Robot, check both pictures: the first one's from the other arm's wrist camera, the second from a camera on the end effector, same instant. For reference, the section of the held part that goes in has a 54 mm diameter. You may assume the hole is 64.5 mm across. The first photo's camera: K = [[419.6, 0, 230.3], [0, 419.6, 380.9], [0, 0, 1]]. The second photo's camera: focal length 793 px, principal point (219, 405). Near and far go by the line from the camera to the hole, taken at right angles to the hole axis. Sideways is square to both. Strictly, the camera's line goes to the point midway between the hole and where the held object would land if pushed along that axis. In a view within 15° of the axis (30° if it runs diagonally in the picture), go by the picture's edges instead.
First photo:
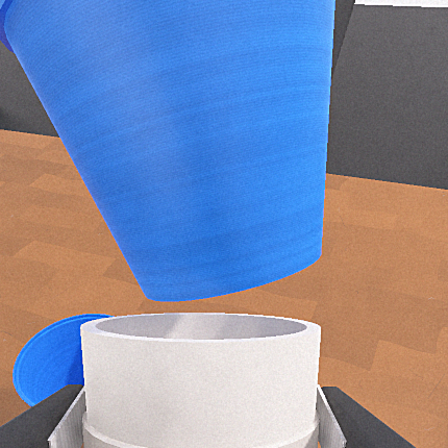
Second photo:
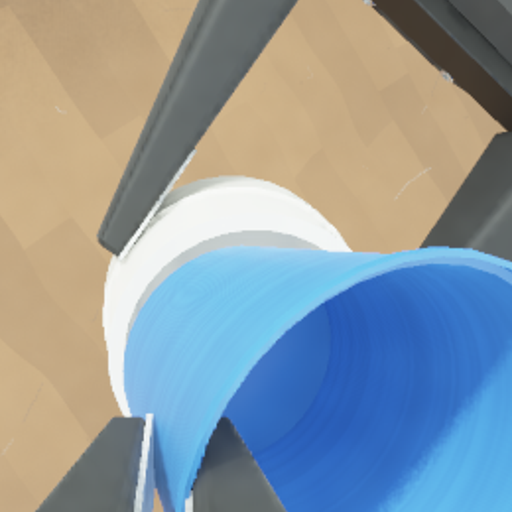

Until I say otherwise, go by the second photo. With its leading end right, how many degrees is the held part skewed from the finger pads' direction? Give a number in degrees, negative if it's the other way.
-23

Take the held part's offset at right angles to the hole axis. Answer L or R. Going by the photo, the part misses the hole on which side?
L

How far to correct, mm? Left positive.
-4 mm

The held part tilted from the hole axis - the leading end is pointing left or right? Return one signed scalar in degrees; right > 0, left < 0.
-17

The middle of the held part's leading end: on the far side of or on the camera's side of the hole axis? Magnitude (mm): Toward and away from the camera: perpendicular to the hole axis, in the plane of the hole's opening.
7 mm to the camera's side

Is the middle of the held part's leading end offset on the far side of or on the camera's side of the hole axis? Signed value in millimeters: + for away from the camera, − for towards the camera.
-7
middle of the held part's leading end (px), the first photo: (231, 270)
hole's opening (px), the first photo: (203, 323)
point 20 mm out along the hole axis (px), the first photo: (202, 257)
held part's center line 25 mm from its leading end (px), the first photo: (211, 182)
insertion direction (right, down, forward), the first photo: [-0.01, 0.97, 0.25]
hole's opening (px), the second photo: (250, 355)
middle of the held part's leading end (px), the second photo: (232, 360)
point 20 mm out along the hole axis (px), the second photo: (263, 386)
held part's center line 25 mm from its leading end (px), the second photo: (284, 400)
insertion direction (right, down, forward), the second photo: [-0.12, -0.42, 0.90]
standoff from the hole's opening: 16 mm
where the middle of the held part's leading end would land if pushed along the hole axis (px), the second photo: (224, 337)
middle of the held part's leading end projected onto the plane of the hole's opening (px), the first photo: (230, 323)
